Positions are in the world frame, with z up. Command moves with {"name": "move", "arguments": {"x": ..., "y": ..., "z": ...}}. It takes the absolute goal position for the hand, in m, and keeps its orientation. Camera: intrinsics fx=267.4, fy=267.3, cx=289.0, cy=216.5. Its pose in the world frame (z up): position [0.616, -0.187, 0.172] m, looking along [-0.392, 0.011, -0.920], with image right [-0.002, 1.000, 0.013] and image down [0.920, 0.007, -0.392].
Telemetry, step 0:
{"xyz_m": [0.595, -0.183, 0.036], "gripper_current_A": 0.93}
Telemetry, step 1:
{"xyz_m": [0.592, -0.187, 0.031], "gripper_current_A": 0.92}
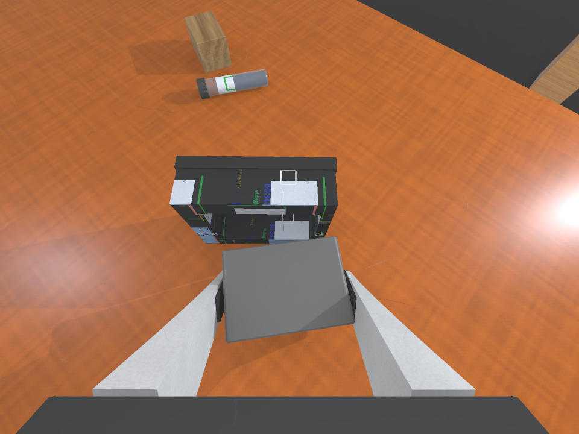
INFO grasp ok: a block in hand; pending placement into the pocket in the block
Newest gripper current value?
0.92 A

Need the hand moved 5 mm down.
{"name": "move", "arguments": {"x": 0.592, "y": -0.187, "z": 0.026}}

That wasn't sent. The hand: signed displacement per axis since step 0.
[-0.003, -0.004, -0.005]
